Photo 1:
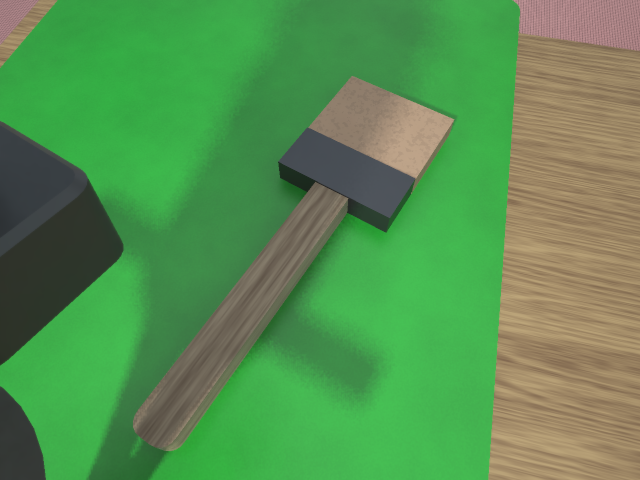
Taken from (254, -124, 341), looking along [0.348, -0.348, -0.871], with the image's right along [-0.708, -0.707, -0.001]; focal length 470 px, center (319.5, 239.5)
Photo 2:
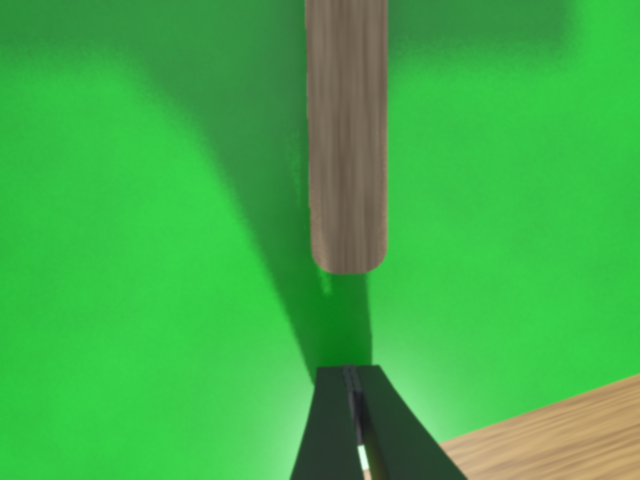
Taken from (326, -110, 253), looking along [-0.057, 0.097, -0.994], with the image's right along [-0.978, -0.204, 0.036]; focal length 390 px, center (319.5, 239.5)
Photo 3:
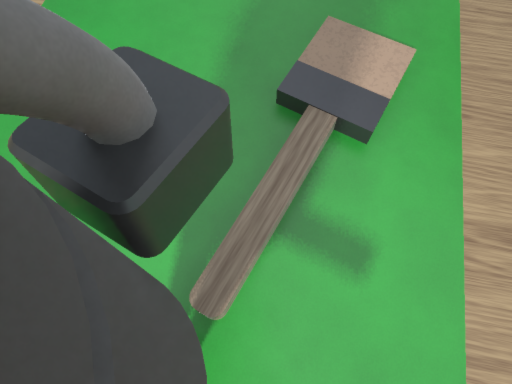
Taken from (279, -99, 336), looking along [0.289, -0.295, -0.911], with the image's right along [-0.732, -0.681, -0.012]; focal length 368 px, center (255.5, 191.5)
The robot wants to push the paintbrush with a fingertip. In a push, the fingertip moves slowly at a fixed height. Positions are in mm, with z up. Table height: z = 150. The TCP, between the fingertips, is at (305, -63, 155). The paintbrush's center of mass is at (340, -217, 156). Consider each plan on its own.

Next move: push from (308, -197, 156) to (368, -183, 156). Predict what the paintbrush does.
It slides, and turns clockwise by about 35° (seen from above).

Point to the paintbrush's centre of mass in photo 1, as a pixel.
(330, 199)

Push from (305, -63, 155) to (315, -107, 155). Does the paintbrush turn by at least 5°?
No

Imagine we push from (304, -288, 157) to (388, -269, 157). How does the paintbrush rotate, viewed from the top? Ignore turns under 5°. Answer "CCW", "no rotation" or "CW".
CCW

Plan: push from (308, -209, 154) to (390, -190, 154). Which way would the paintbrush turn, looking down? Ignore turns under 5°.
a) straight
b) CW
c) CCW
b

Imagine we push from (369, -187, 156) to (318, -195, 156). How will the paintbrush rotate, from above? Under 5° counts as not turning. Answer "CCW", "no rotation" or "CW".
CCW

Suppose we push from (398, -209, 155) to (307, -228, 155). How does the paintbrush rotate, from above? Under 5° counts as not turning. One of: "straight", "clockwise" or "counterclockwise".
clockwise

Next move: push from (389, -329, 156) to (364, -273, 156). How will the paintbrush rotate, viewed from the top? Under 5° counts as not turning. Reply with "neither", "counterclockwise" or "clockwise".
neither
